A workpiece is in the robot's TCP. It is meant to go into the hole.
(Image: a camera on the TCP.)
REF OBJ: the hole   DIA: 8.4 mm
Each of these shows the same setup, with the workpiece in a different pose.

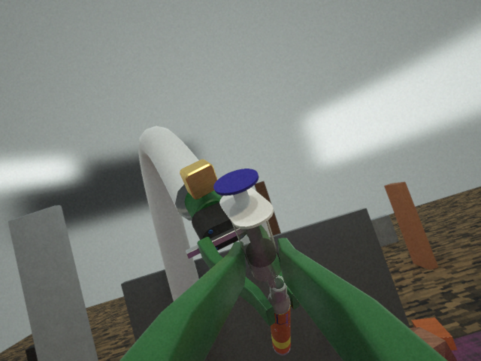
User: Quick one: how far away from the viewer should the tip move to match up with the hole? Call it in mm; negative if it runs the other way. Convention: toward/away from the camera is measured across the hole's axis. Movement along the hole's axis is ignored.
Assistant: 6.2

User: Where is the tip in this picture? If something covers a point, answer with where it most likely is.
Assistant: (272, 285)

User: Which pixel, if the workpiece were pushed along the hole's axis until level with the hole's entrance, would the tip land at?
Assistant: (273, 291)

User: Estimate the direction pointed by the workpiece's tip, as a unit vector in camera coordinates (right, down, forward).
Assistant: [0.29, 0.85, 0.45]

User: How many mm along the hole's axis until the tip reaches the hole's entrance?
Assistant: 7.8 mm

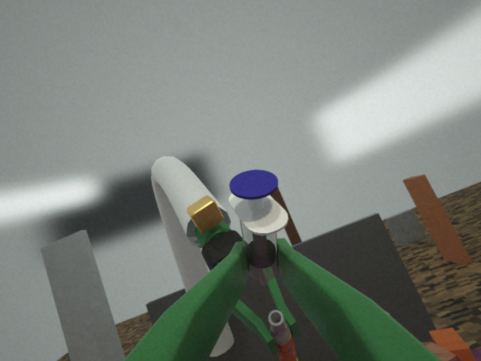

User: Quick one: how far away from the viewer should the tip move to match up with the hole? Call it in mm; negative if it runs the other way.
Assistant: 1.1

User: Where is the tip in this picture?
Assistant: (264, 283)

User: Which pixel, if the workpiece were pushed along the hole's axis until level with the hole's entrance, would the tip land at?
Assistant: (275, 319)

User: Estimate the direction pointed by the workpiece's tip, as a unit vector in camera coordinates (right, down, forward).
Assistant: [0.13, 0.83, 0.54]

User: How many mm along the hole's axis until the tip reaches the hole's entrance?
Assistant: 47.6 mm

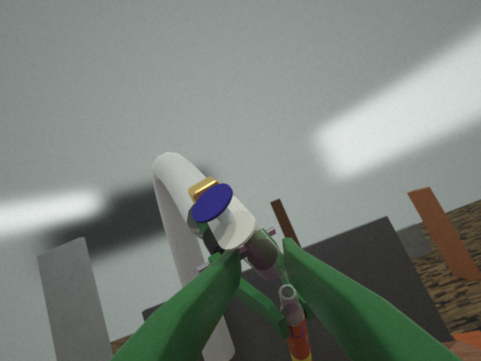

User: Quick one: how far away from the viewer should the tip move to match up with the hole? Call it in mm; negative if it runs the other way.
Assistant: -2.7

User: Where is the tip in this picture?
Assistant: (284, 277)

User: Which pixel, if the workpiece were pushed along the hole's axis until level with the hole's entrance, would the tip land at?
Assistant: (286, 288)

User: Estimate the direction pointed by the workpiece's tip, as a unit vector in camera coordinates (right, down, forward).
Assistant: [0.54, 0.66, 0.52]

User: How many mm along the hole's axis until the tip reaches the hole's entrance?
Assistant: 11.7 mm

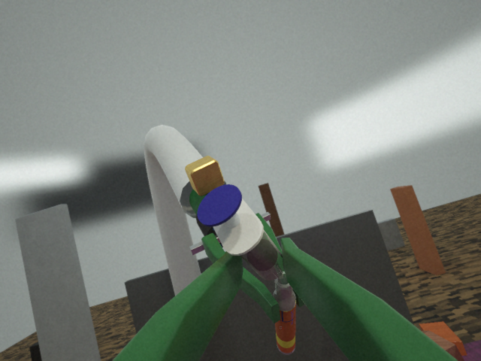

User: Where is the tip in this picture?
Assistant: (280, 275)

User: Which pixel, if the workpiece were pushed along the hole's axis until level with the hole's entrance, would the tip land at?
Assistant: (280, 279)

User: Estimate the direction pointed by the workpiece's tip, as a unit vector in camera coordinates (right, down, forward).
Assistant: [0.46, 0.66, 0.60]

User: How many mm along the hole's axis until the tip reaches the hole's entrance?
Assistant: 3.9 mm

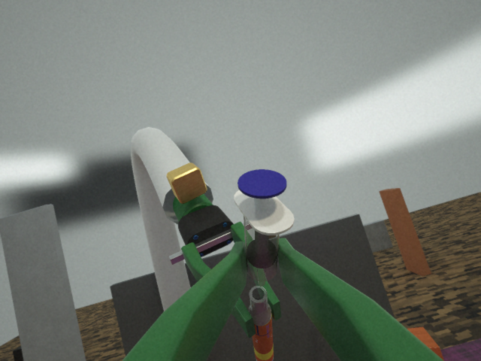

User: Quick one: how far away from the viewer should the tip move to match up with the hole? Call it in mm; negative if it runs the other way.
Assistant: -3.0

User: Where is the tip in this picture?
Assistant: (261, 283)

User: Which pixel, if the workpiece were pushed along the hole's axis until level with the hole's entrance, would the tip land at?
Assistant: (262, 289)

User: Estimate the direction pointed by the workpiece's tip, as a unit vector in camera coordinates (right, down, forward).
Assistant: [0.06, 0.84, 0.55]

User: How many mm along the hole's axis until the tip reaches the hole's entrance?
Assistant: 7.1 mm
